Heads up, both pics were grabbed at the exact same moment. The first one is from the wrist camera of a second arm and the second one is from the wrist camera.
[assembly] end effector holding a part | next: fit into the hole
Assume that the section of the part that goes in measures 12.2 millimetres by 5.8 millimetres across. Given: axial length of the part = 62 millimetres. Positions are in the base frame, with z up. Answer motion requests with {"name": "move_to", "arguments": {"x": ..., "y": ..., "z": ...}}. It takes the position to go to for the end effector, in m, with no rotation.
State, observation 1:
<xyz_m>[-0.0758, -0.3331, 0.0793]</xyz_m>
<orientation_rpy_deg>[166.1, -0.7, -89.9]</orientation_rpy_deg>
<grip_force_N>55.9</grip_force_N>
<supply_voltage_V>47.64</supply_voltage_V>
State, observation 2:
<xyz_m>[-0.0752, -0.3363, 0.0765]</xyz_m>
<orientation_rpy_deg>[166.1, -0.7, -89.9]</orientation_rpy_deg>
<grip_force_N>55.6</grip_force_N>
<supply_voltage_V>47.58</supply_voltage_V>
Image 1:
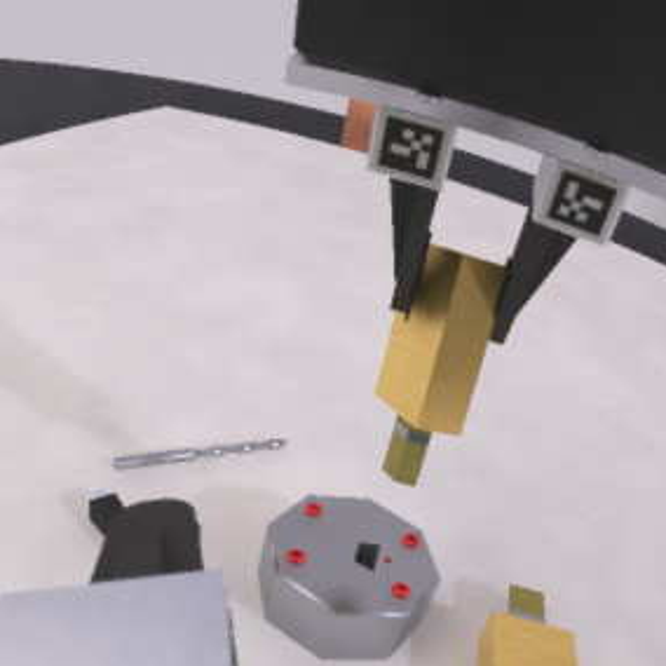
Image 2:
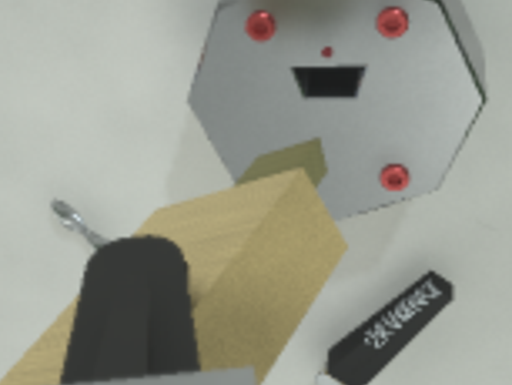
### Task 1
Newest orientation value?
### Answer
[166.1, -0.7, -89.9]
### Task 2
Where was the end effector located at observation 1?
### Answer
[-0.0758, -0.3331, 0.0793]
